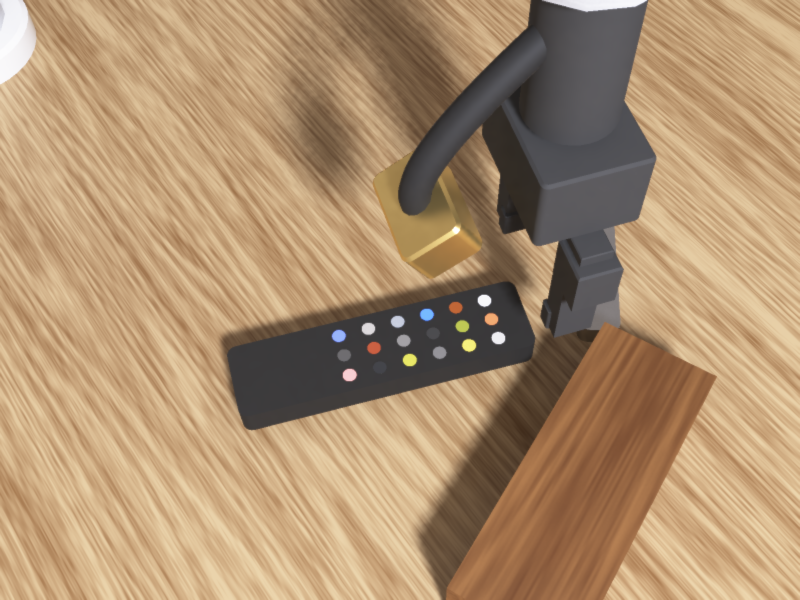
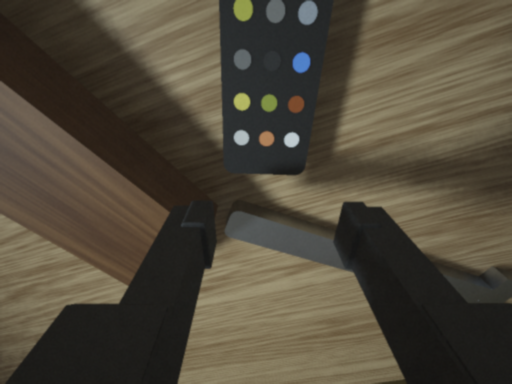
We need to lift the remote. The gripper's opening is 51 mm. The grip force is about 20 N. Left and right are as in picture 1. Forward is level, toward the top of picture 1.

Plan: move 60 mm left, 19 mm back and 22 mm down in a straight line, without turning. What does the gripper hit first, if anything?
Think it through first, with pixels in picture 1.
Path of the gripper's tip: (541, 268) to (424, 324)
Height above the table: 48 mm to 26 mm
Nothing is in the way.
Answer: Nothing
